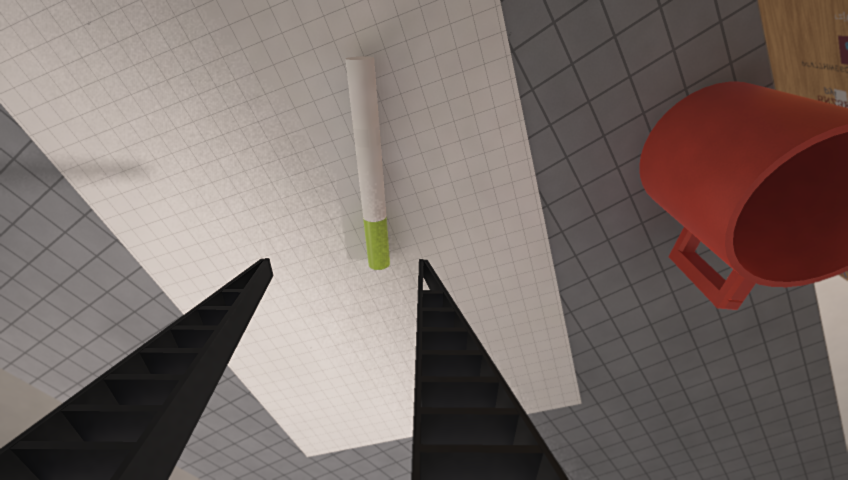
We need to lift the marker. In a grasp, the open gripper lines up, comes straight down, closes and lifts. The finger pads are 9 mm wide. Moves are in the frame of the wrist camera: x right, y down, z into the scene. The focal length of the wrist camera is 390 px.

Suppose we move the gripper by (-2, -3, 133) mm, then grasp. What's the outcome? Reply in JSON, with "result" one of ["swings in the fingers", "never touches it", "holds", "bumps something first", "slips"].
{"result": "holds"}
